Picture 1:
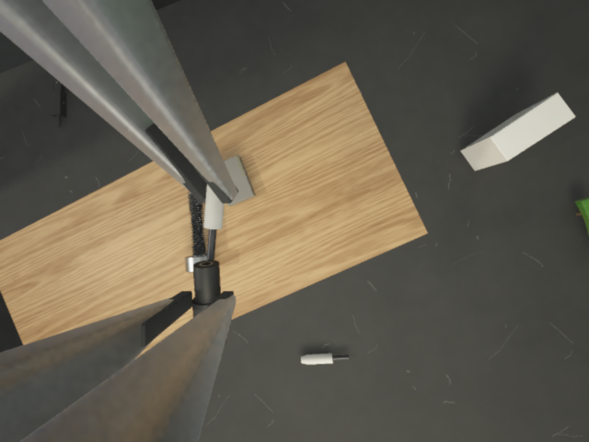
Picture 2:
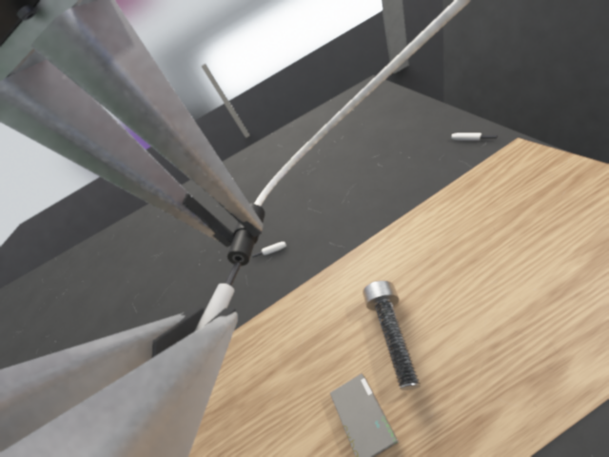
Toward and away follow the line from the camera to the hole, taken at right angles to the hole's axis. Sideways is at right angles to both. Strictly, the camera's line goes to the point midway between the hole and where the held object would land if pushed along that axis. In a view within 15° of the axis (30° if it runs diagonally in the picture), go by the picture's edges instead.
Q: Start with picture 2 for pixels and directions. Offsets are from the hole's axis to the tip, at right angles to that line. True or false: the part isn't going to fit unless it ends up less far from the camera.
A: True

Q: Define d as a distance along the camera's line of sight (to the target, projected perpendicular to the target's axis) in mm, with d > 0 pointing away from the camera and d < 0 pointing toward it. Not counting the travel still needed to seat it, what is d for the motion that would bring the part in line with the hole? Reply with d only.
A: -2.7

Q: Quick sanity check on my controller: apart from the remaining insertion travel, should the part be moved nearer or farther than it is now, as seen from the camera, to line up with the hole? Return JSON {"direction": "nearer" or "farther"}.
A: {"direction": "nearer"}

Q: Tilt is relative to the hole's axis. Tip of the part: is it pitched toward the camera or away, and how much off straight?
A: Toward, 5°

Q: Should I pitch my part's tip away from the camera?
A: Yes.

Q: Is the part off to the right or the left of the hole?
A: It's off to the right.

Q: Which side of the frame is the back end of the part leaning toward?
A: Left

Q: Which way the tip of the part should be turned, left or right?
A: It should be turned to the left.

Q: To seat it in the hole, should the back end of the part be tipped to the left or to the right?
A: right
